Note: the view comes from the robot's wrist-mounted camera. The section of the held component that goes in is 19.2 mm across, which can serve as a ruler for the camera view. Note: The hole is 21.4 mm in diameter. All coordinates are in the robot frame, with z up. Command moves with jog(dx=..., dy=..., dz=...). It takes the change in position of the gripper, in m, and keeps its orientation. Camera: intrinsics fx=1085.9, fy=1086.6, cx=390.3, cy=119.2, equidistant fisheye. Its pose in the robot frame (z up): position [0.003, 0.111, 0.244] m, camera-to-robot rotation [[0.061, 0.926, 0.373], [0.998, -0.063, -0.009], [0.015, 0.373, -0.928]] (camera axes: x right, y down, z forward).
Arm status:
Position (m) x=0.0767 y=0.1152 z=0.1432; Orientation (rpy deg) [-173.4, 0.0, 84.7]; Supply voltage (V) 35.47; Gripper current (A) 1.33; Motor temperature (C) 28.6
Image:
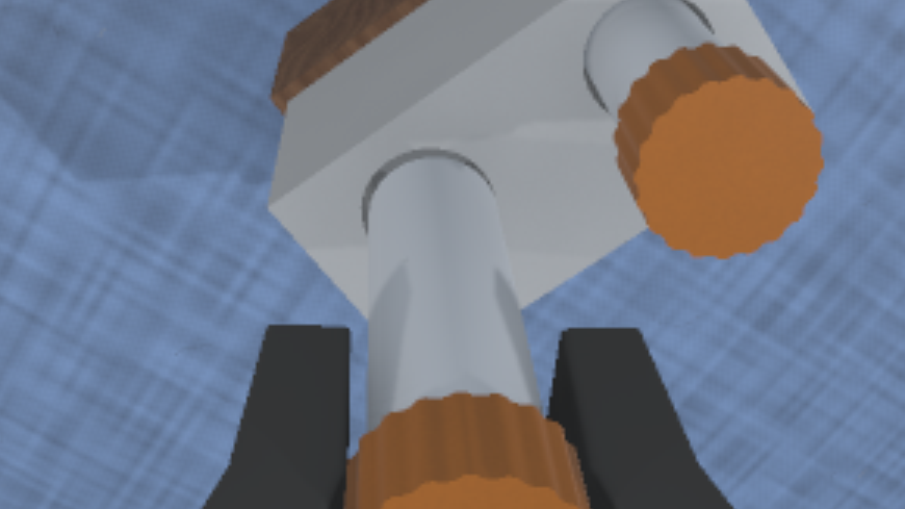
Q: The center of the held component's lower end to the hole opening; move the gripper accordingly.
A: jog(dx=0.0037, dy=-0.0004, dz=-0.0084)
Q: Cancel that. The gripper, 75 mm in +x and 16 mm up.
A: jog(dx=0.0750, dy=0.0000, dz=0.0160)
